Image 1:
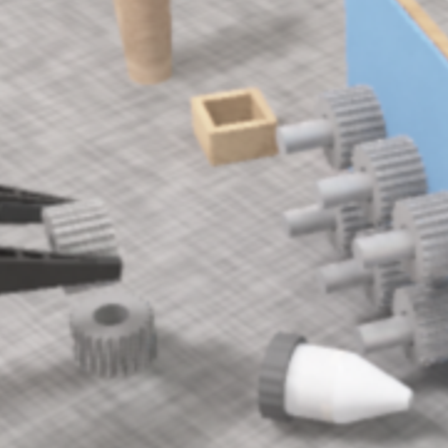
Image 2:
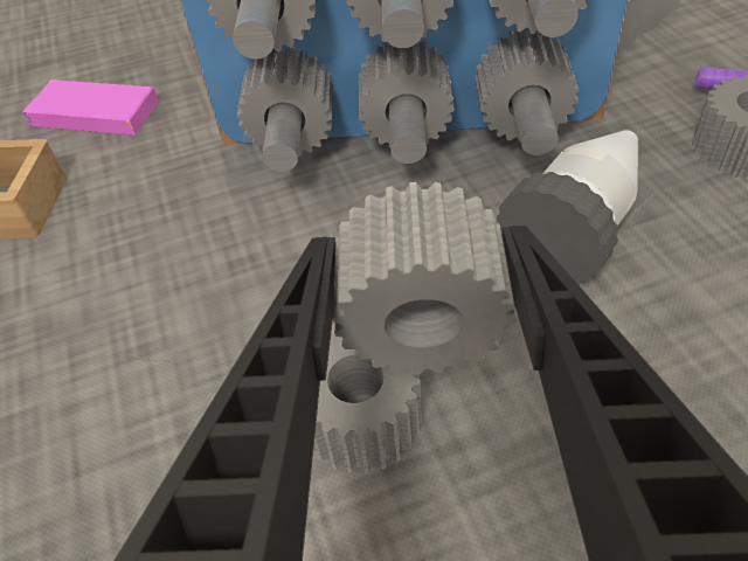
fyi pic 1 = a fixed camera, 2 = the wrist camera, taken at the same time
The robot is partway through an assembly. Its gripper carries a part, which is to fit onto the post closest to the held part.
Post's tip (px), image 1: (317, 195)
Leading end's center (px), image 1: (109, 240)
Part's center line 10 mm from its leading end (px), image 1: (80, 246)
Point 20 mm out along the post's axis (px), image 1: (266, 206)
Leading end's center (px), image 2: (418, 244)
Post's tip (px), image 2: (403, 29)
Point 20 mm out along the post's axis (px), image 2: (406, 71)
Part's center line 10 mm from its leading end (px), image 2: (421, 284)
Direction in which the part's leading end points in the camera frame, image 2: [-0.01, -0.76, 0.65]
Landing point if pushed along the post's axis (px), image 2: (403, 29)
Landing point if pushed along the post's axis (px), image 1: (317, 195)
